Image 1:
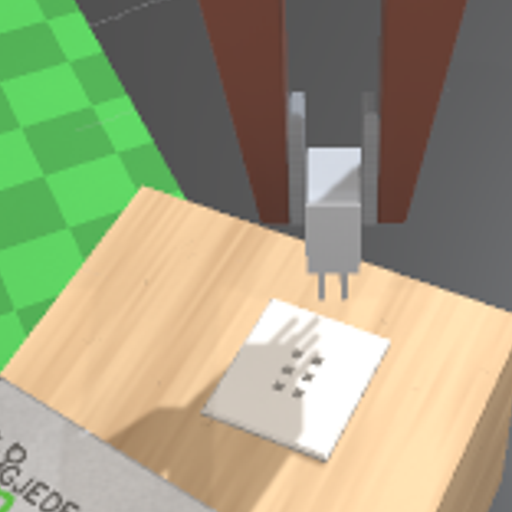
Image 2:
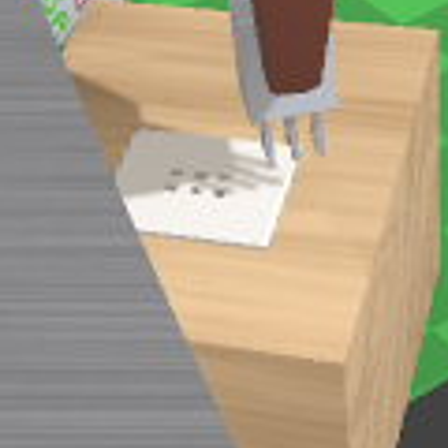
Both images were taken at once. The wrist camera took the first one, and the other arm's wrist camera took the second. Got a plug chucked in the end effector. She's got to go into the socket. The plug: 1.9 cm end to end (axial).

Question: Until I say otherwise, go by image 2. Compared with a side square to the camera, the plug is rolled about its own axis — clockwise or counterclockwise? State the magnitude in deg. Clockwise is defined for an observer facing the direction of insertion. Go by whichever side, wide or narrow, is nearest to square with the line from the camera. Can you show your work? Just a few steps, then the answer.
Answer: Across its leading end, its midline runs from (265, 156) to (322, 145)
Square to the camera, that would run from (264, 154) to (322, 148)
So it's rolled about 8° counterclockwise
So: Counterclockwise, 8 deg
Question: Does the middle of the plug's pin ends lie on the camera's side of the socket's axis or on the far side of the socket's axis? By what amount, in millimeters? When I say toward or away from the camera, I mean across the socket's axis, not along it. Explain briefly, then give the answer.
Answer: Image 2: leading end at (293, 151), socket at (198, 181)
Image 1: leading end at (332, 281), socket at (297, 373)
Let g be the gap along the axis, d the offset away from image 2's camera, and s the offset to the right in image 2
s ≈ 9.9 mm
In image 2 it looks 2.1 mm out along the axis: 0.77 g + 0.64 d - 0.02 s = 2.1
In image 1 it looks 4.5 mm across the axis (right is positive): -0.99 d + 0.17 s = 4.5
Solving: g = 5.3 mm, d = -2.8 mm
So: Camera's side, 2.8 mm
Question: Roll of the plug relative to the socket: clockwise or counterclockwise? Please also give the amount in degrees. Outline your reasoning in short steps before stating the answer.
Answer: Across its leading end, its midline runs from (265, 156) to (322, 145)
Matched to the socket, that would run from (265, 148) to (322, 153)
So it's rolled about 25° counterclockwise
So: Counterclockwise, 25 deg
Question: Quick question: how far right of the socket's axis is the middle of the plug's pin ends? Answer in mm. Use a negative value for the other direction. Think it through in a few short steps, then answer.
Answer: Leading end at (293, 151), socket at (198, 181)
Gap along the axis ≈ 5.4 mm
Pushed straight in, it lands at (296, 192)
Its miss has a component of 96.8 px right
Scale that way ≈ 9.75 px/mm
Offset = 96.8 / 9.75 = 9.9 mm
So: +9.9
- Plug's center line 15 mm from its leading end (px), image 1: (333, 198)
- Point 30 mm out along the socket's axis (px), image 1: (292, 197)
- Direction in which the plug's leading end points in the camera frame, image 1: [-0.02, 0.67, 0.74]
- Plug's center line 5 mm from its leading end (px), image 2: (289, 112)
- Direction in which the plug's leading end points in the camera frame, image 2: [0.15, 0.81, 0.57]
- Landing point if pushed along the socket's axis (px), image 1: (332, 309)
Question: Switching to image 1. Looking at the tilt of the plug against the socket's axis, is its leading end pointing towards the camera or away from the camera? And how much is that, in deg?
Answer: Away, 2 deg
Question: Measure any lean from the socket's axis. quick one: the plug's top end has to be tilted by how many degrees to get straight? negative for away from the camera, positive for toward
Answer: -2°
